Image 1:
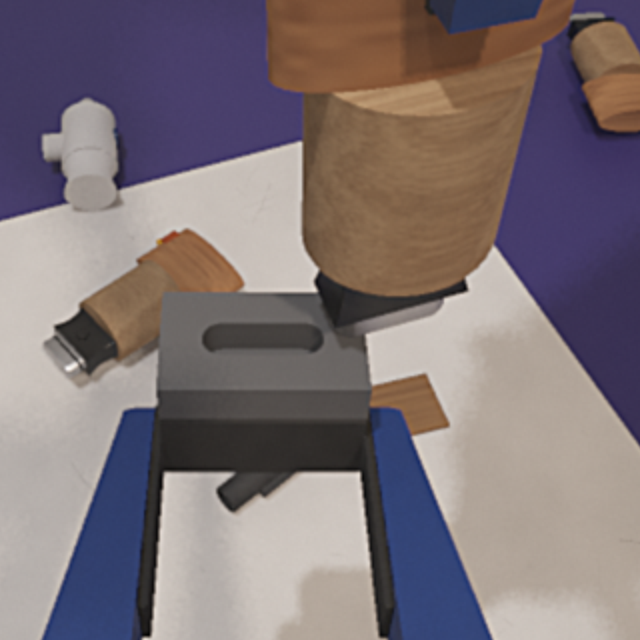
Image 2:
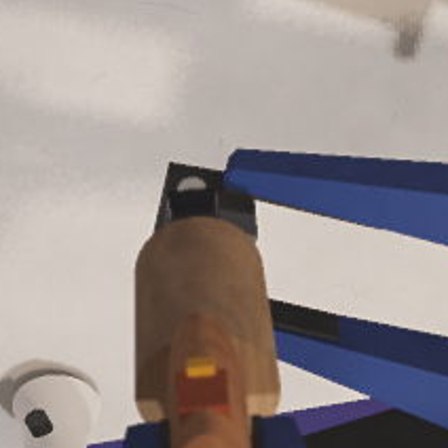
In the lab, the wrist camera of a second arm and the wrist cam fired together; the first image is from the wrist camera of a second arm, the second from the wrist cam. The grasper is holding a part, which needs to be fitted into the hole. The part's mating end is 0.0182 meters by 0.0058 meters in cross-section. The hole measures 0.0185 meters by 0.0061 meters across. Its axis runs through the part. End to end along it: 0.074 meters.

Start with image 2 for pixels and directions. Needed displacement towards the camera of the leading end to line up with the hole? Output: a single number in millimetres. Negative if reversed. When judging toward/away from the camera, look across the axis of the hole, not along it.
-19.6

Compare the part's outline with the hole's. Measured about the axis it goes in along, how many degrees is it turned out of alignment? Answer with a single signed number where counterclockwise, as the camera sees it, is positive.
+17 degrees

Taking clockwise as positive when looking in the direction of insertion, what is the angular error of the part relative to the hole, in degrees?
-17°

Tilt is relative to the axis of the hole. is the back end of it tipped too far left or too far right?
right

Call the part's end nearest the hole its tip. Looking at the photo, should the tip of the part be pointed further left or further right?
It should be pointed further right.

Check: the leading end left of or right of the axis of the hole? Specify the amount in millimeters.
0.3 mm left

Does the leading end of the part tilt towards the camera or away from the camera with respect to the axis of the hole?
towards

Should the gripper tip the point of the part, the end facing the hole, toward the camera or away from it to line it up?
Away from it
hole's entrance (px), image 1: (262, 338)
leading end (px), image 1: (386, 313)
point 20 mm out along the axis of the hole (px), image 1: (264, 245)
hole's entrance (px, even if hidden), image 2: (197, 287)
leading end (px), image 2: (194, 212)
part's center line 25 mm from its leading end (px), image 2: (200, 295)
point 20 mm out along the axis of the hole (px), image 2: (197, 350)
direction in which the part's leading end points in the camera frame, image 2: [-0.02, -0.66, 0.75]
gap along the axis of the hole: 0.6 mm
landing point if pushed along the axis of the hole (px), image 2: (194, 211)
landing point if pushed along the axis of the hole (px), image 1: (386, 315)
